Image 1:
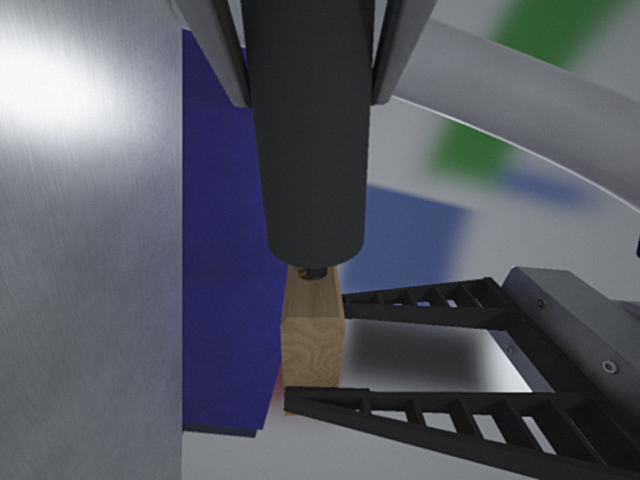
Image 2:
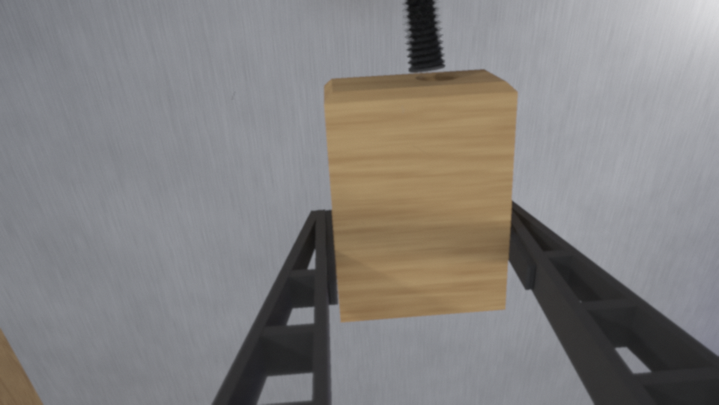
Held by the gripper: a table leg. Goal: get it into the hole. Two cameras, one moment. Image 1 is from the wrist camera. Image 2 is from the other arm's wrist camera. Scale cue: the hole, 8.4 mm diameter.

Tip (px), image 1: [317, 272]
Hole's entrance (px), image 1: [309, 272]
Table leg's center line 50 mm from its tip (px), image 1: [312, 131]
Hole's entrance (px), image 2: [437, 77]
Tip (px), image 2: [426, 69]
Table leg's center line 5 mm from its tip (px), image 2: [424, 44]
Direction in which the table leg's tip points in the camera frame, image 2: [0.14, 0.94, 0.32]
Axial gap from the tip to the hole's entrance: 2.2 mm
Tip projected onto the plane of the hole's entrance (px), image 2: [427, 80]
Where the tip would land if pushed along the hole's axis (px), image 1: [317, 277]

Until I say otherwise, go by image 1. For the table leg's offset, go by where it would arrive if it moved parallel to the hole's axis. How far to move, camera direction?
2.6 mm away from the camera.

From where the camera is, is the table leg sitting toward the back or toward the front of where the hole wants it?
front

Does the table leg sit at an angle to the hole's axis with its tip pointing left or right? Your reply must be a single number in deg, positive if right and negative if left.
3

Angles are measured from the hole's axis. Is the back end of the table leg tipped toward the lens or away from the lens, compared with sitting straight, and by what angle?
Toward the lens, 5°

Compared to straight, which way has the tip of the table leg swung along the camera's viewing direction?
Away from the camera
